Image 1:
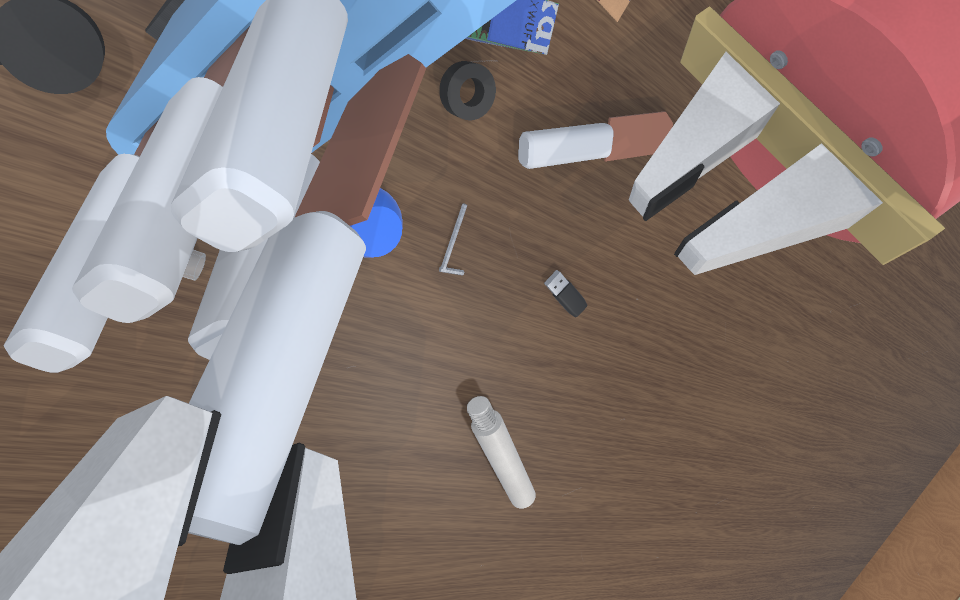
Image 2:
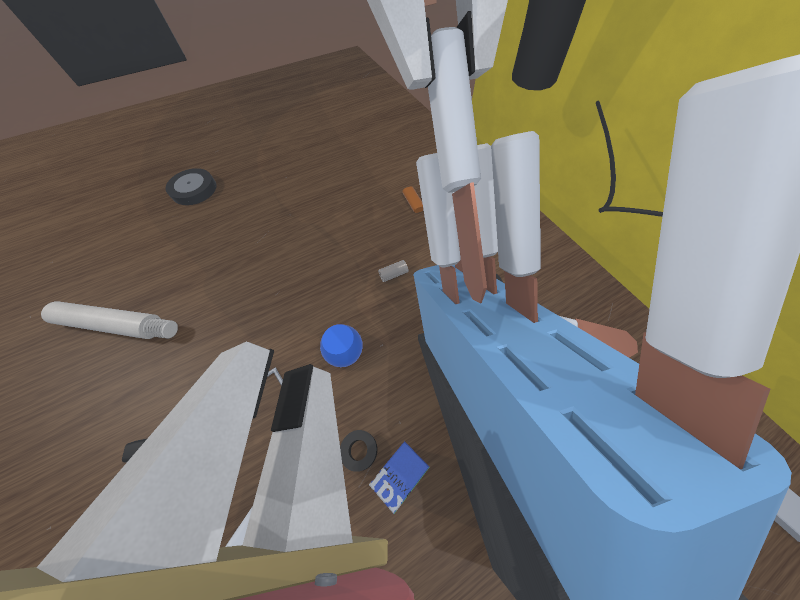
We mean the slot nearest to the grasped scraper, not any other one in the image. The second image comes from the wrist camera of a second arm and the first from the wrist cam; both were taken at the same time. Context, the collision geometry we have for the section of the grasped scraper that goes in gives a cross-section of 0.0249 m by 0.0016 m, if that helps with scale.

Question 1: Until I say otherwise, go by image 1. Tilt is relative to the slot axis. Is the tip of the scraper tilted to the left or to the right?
The tip is tilted to the right.
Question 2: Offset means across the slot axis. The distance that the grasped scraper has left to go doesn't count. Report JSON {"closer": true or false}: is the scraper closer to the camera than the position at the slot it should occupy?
{"closer": true}
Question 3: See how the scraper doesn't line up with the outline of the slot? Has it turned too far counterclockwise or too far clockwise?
clockwise
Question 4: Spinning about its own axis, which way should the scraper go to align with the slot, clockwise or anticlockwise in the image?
It should go anticlockwise.
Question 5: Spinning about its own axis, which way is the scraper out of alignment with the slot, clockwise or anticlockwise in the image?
It's out clockwise.
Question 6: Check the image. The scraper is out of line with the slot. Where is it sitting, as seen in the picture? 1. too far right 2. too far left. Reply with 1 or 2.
1
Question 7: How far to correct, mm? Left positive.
1 mm
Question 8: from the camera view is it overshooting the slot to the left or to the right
to the right
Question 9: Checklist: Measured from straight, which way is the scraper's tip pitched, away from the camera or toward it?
The tip is pitched 8° toward the camera.
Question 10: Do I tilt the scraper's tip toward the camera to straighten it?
No.
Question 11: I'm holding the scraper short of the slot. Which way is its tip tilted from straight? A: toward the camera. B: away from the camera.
A
